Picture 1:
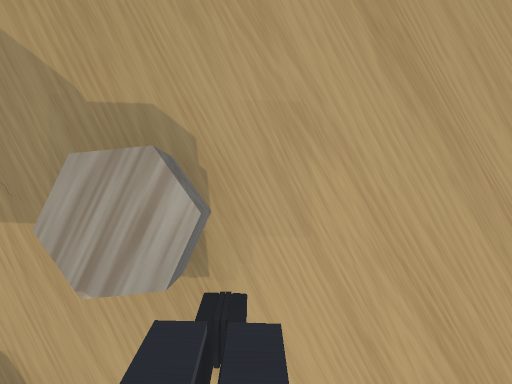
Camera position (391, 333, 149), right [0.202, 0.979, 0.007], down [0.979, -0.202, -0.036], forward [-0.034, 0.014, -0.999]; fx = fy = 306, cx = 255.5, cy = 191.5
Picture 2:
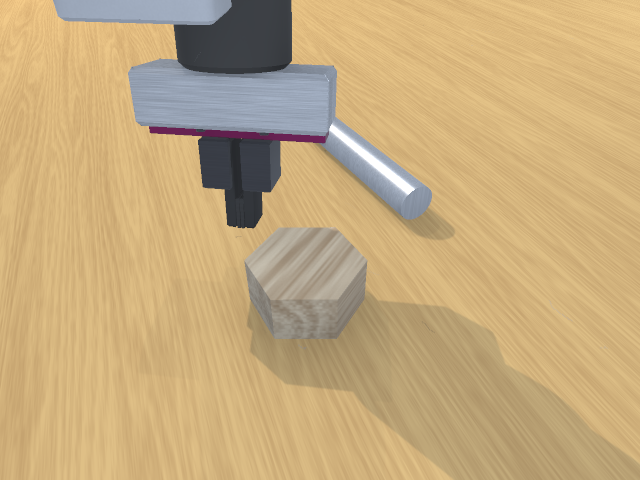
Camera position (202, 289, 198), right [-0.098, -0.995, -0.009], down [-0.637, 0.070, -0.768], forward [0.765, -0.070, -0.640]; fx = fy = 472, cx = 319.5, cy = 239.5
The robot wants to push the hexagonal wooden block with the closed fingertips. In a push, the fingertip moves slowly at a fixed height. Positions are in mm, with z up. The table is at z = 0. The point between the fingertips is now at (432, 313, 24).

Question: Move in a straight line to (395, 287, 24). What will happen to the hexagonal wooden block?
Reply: It slides along with almost no turn.

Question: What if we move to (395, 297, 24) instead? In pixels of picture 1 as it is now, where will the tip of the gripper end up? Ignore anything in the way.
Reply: (168, 229)

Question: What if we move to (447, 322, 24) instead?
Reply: (253, 344)
